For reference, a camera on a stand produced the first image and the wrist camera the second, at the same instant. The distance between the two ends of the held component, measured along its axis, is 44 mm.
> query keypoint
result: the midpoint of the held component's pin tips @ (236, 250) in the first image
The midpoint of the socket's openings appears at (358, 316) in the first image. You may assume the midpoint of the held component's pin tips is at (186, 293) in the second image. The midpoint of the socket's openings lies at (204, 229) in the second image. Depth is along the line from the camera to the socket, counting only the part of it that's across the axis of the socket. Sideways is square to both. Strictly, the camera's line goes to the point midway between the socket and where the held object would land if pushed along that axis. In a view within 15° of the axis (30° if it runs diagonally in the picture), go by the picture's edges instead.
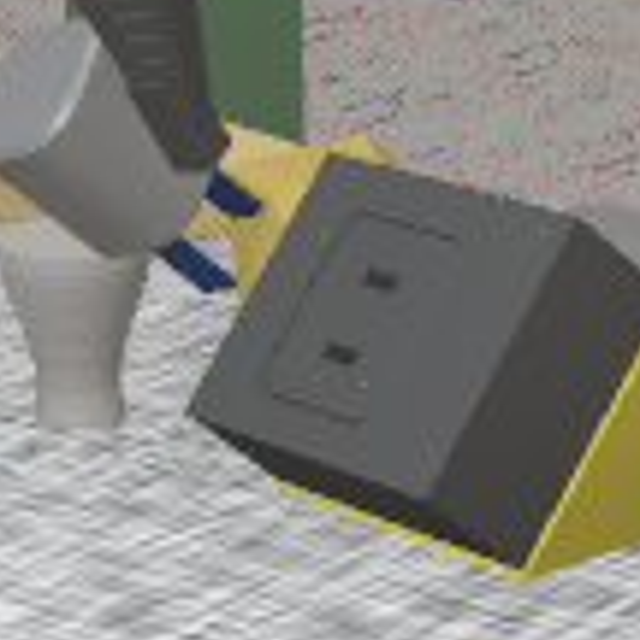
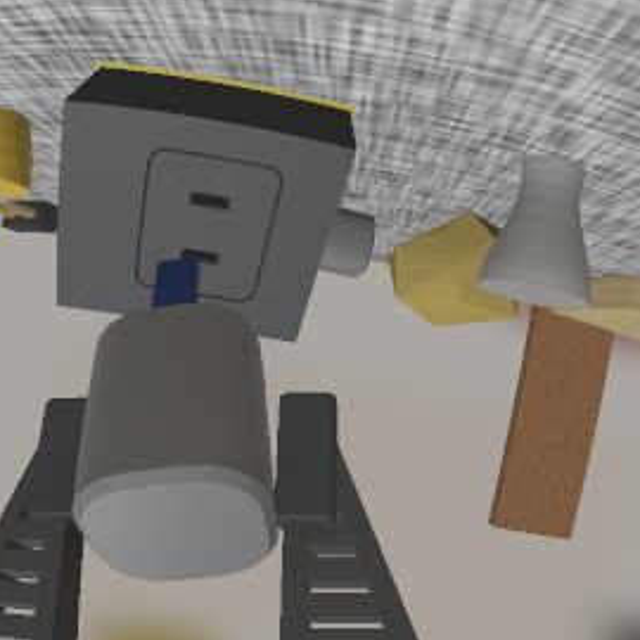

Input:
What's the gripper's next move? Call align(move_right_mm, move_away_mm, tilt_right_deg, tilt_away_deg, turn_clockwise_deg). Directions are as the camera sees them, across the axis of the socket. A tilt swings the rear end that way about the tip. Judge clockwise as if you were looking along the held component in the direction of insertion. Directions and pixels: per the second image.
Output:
align(0.3, 3.3, -6, -2, 17)
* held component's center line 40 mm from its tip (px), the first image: (47, 101)
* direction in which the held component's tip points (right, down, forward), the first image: [0.71, 0.54, 0.45]
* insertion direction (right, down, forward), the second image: [-0.06, -0.77, 0.63]
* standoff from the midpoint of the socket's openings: 27.0 mm
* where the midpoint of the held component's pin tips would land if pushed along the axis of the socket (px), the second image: (207, 215)
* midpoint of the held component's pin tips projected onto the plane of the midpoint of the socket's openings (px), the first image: (348, 336)
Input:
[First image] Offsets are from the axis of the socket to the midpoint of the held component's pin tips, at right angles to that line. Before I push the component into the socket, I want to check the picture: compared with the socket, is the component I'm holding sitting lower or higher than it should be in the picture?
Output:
lower
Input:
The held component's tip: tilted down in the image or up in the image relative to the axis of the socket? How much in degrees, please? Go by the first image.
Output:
down, 1°
